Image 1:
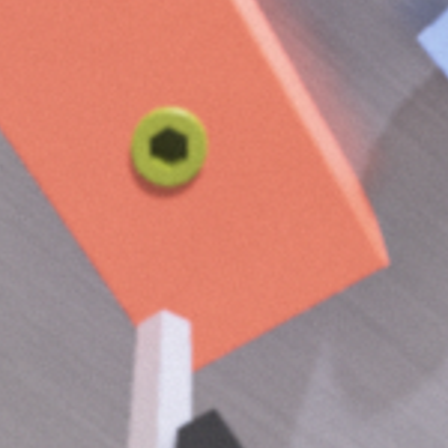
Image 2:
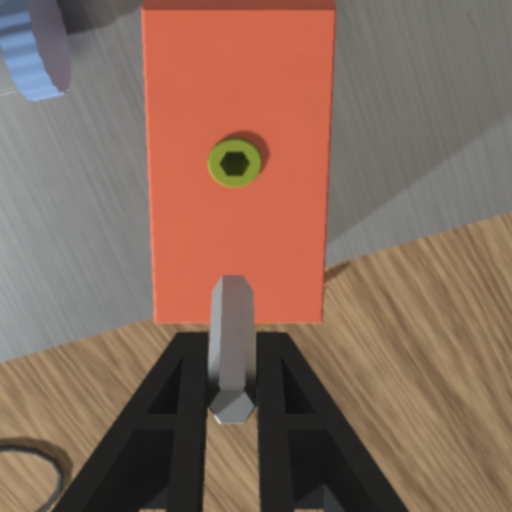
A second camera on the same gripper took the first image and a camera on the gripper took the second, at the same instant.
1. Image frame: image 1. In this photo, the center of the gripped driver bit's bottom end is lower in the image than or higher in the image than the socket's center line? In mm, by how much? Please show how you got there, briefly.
Tip at (164, 335), socket at (168, 148)
Gap along the axis ≈ 68.9 mm
Pushed straight in, it lands at (191, 182)
Its miss has a component of 32.5 px down in the image
Scale that way ≈ 5.77 px/mm
Offset = 32.5 / 5.77 = 5.6 mm
Answer: lower, 5.6 mm

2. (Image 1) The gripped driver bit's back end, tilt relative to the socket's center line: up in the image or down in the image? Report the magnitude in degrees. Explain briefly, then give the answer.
Tip at (164, 335)
20 mm back along its center line: (161, 419)
If it were straight, that would be at (151, 406)
The difference has a component of 12.4 px down in the image
At about 8.2 px/mm, that's 12.4 / 8.2 = 1.5 mm
Its back end leans asin(1.5 / 20) = 4° that way, so its tip points up in the image
Answer: down, 4°

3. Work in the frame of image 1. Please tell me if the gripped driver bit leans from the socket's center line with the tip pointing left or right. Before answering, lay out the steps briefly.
Tip at (164, 335)
20 mm back along its center line: (161, 419)
If it were straight, that would be at (151, 406)
The difference has a component of 9.9 px right
At about 9.17 px/mm, that's 9.9 / 9.17 = 1.1 mm
Its back end leans asin(1.1 / 20) = 3° that way, so its tip points left
Answer: left

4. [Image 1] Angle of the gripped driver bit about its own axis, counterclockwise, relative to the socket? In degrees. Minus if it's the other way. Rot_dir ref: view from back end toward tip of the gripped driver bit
0
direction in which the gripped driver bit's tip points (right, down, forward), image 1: [0.09, -0.56, 0.82]
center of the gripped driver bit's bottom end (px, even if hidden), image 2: (233, 290)
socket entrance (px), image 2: (234, 163)
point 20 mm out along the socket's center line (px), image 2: (234, 200)
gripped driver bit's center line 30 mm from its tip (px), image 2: (232, 384)
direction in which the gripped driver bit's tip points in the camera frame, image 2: [0.00, -0.32, 0.95]
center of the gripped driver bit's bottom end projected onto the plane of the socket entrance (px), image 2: (233, 137)

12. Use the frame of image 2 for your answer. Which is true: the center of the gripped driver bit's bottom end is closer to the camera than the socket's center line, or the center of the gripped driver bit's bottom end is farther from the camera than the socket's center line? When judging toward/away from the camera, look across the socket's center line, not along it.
closer

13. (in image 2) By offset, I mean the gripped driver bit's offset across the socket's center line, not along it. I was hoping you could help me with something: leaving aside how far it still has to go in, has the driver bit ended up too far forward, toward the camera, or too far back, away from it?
forward
